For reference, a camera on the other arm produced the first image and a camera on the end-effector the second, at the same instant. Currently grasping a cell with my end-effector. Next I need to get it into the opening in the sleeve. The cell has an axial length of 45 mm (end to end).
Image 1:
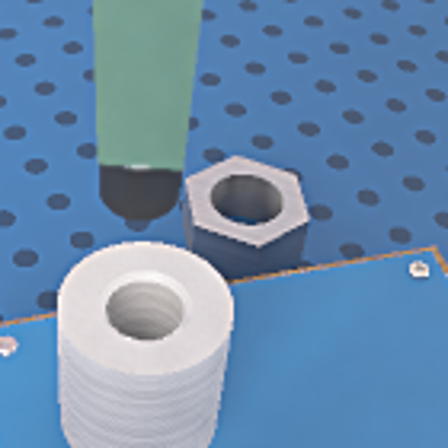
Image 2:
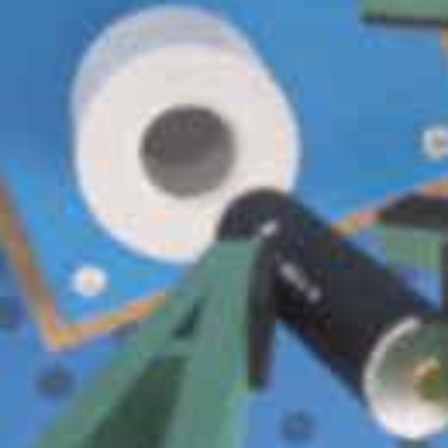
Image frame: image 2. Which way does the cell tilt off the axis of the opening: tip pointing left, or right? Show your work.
Tip at (260, 234)
30 mm back along its center line: (365, 324)
If it were straight, that would be at (301, 332)
The difference has a component of 62.7 px right
At about 11.28 px/mm, that's 62.7 / 11.28 = 5.6 mm
Its tail end leans asin(5.6 / 30) = 11° that way, so its tip points left
Final answer: left

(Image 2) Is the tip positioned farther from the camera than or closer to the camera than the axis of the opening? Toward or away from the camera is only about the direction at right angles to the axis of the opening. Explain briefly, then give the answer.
Image 2: tip at (260, 234), opening at (188, 154)
Image 1: tip at (139, 189), opening at (145, 305)
Let g be the gap along the axis, d the offset away from image 2's camera, and s the offset to the right in image 2
s ≈ 4.4 mm
In image 2 it looks 10.3 mm out along the axis: 0.26 g + 0.96 d - 0.04 s = 10.3
In image 1 it looks 14.8 mm out along the axis: 0.66 g - 0.22 d - 0.72 s = 14.8
Solving: g = 28.3 mm, d = 3.2 mm
Final answer: farther
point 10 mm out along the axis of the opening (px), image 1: (148, 259)
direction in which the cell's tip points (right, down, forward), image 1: [-0.02, 0.42, 0.91]
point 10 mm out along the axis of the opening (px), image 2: (195, 176)
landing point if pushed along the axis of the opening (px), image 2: (231, 165)
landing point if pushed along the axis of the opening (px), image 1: (132, 330)

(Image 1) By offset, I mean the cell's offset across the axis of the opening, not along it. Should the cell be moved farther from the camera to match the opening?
Yes
